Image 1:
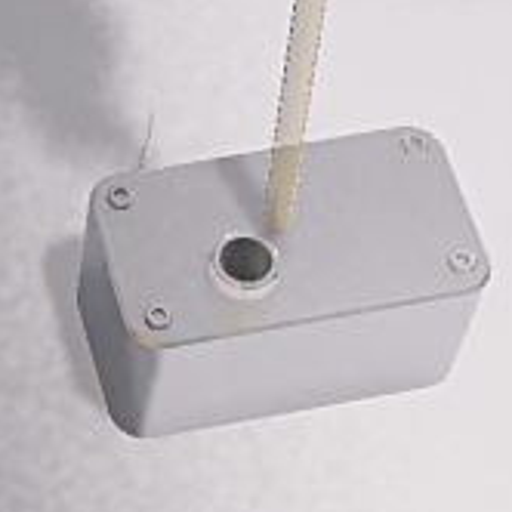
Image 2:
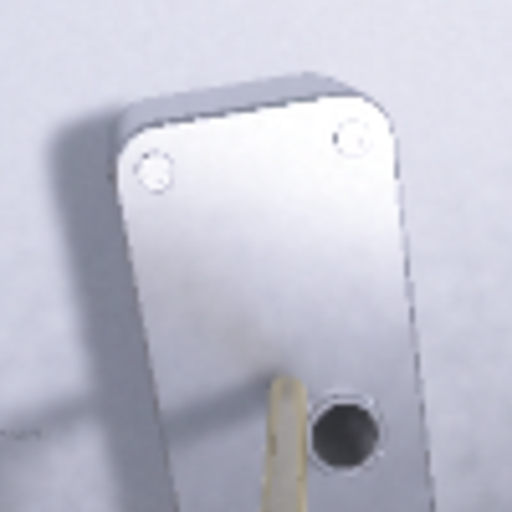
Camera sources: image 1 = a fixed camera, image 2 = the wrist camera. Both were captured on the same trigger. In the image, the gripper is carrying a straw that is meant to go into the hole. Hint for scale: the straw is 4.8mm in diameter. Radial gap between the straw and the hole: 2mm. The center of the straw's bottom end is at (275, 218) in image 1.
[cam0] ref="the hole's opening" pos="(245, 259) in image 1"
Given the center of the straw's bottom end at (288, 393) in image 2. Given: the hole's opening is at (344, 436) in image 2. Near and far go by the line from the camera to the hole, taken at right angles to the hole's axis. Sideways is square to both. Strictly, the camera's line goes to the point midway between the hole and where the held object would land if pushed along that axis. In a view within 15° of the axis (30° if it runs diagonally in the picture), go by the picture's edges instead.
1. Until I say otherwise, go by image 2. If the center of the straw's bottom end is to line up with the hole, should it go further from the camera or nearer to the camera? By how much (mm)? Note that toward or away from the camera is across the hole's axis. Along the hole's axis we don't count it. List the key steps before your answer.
Image 2: leading end at (288, 393), hole at (344, 436)
Image 1: leading end at (275, 218), hole at (245, 259)
Let g be the gap along the axis, d the offset away from image 2's camera, and s the offset to the right in image 2
s ≈ -4.0 mm
In image 2 it looks -8.3 mm out along the axis: 0.33 g + 0.94 d + 0.03 s = -8.3
In image 1 it looks 7.8 mm out along the axis: 0.55 g - 0.6 d - 0.58 s = 7.8
Solving: g = 0.3 mm, d = -8.8 mm
So: 8.8 mm further

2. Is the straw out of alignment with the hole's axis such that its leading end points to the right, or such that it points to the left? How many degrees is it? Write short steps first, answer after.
Leading end at (288, 393)
30 mm back along its center line: (284, 470)
If it were straight, that would be at (322, 466)
The difference has a component of 35.2 px to the left
At about 9.12 px/mm, that's 35.2 / 9.12 = 3.9 mm
Its tail end leans asin(3.9 / 30) = 7° that way, so its leading end points to the right
So: 7° right

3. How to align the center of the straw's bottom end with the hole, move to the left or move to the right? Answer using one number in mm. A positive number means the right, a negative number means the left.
4.0
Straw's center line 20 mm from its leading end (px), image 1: (288, 136)
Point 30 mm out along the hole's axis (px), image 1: (270, 155)
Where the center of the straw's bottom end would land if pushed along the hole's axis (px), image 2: (287, 392)
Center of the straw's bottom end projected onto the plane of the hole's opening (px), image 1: (275, 220)

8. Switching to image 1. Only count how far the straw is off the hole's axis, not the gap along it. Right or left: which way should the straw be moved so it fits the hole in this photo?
left

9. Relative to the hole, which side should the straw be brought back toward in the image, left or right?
Left
